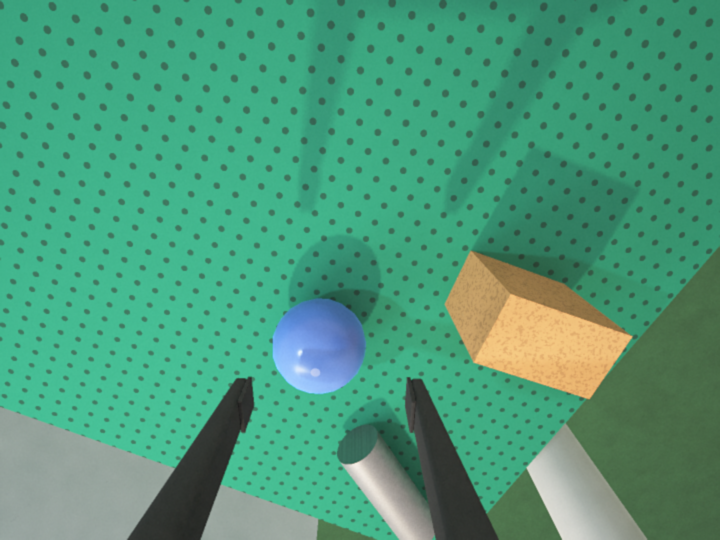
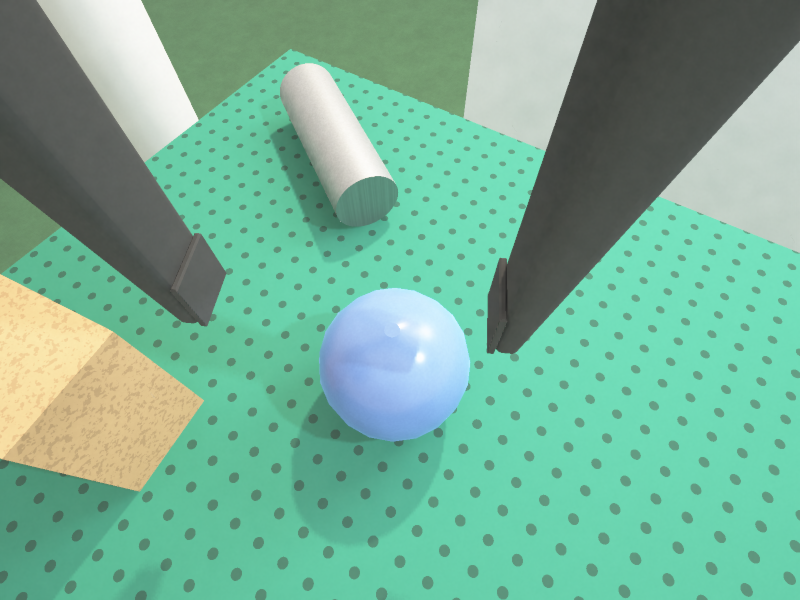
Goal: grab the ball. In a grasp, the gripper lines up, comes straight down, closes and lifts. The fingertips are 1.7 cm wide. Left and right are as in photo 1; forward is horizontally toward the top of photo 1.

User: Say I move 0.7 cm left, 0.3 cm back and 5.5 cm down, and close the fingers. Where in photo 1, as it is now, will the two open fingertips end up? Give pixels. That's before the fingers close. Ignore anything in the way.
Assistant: [264, 337] and [383, 338]

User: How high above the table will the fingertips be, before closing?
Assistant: 2.9 cm

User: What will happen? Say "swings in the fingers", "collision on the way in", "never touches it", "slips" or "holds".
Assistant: holds

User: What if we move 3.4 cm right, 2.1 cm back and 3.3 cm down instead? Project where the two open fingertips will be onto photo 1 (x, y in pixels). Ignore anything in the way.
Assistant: [331, 384] and [456, 384]

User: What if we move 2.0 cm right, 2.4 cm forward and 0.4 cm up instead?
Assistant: [291, 351] and [453, 351]

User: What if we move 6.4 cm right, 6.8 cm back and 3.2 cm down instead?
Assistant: [381, 449] and [498, 449]

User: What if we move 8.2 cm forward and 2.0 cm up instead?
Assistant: [218, 234] and [421, 236]
